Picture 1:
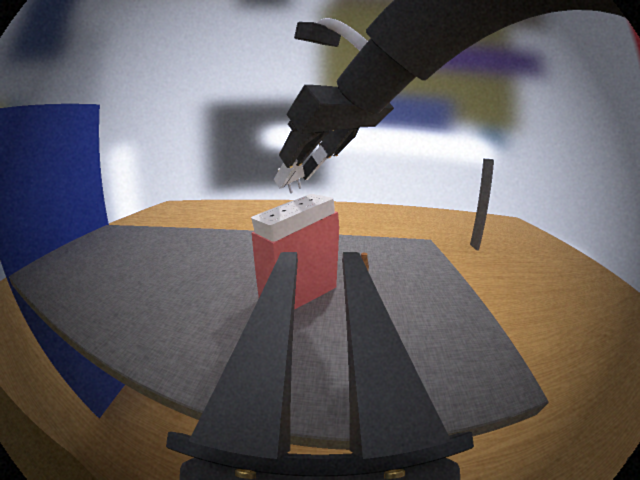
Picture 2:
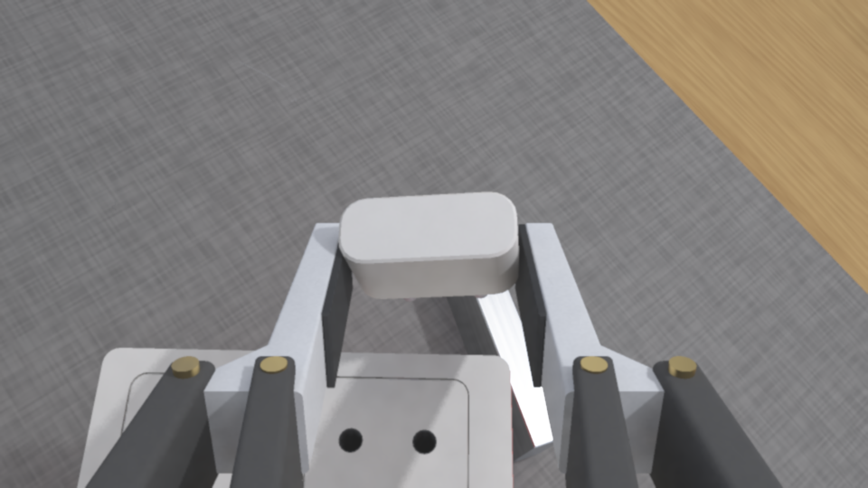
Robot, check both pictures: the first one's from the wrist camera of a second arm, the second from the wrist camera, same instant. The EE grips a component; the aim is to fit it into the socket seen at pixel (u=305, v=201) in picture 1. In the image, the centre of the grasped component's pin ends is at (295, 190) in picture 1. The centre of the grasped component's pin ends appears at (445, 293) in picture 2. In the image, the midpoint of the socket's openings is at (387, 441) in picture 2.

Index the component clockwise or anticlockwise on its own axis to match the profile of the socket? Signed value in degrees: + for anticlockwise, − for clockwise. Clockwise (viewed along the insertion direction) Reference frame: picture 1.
-1.2
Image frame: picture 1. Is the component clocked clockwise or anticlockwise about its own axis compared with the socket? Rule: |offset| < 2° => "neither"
neither
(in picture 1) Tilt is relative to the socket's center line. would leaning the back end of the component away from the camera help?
yes
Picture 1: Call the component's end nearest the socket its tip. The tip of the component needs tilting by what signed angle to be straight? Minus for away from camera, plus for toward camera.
+4.3°
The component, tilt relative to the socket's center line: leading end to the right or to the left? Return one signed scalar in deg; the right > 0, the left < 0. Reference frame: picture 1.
4.9
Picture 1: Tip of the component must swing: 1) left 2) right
1
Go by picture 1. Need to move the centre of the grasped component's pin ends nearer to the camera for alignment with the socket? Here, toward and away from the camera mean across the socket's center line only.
yes
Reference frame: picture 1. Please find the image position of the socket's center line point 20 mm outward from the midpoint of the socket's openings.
(304, 188)
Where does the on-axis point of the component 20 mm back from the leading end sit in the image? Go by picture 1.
(293, 178)
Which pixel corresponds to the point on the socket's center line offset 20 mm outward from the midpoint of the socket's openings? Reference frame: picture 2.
(383, 424)
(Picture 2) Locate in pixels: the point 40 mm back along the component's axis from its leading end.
(427, 228)
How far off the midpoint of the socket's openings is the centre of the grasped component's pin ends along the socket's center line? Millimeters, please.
8.0 mm
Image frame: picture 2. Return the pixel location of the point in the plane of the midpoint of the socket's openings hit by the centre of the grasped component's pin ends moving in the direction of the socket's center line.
(445, 303)
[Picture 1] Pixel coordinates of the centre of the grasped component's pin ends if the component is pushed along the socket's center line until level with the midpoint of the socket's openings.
(296, 195)
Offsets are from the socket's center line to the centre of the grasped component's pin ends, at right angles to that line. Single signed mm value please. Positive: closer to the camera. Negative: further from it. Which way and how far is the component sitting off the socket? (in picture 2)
-36.4
